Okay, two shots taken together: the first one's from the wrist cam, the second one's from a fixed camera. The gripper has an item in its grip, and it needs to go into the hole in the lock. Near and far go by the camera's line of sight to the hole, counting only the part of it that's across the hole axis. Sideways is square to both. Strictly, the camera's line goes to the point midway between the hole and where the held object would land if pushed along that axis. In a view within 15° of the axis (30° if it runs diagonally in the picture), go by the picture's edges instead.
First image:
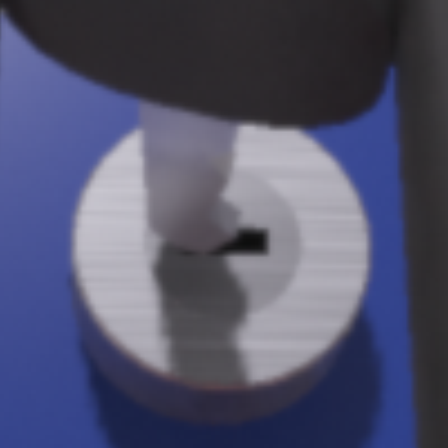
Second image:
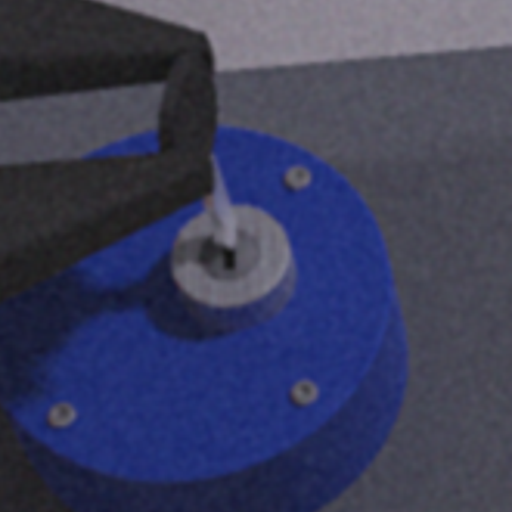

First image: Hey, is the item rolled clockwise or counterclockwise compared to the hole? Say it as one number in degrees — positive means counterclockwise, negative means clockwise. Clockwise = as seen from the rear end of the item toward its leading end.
-15
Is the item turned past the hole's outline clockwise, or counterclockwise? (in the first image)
clockwise
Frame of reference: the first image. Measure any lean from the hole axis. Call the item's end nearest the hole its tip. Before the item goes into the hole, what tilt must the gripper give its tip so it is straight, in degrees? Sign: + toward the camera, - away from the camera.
+2°
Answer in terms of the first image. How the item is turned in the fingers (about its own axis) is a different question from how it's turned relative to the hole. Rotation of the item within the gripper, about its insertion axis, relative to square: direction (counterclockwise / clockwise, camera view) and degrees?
clockwise, 15°
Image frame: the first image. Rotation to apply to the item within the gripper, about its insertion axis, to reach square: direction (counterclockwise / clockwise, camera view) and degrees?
counterclockwise, 15°
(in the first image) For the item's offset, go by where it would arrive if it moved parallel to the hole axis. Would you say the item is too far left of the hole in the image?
Yes
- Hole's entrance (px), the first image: (222, 241)
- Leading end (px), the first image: (195, 238)
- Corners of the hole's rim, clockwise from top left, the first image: (176, 225), (268, 227), (269, 256), (176, 254)
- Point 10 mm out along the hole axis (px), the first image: (233, 196)
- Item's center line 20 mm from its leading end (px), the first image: (195, 146)
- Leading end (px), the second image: (229, 244)
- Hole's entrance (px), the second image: (229, 254)
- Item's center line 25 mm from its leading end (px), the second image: (206, 175)
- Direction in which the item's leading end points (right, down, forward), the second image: [0.04, 0.50, 0.87]
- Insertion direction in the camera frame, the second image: [0.01, 0.44, 0.90]
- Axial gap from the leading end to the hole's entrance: 0.2 mm
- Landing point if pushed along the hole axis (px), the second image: (229, 245)
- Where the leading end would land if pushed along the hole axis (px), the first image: (195, 239)
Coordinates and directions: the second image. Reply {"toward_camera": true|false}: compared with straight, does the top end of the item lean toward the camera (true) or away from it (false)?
{"toward_camera": false}
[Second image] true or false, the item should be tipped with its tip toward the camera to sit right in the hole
false
